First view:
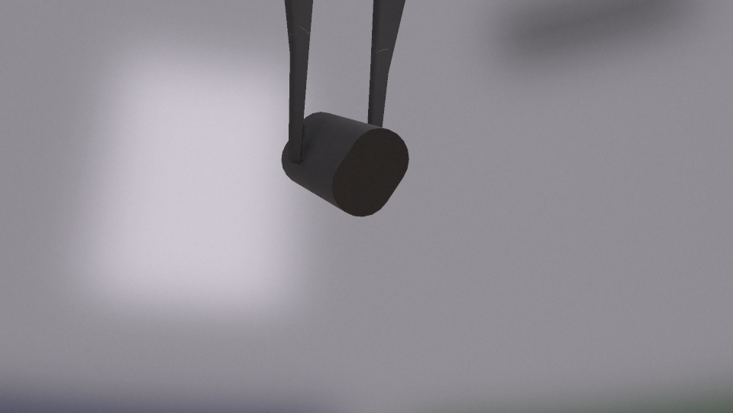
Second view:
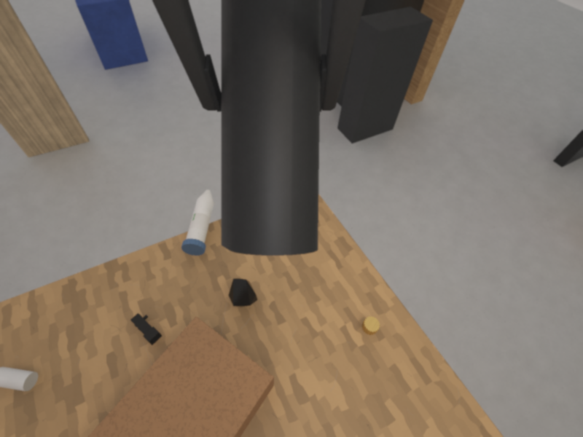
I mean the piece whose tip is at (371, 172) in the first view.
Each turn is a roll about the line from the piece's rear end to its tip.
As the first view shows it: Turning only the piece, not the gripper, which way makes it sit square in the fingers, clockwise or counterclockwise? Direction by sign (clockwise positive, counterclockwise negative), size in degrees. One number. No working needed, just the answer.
-23

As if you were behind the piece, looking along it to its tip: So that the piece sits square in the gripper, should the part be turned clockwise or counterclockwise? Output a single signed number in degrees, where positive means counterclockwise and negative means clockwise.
-23

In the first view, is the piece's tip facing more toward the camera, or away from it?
Toward
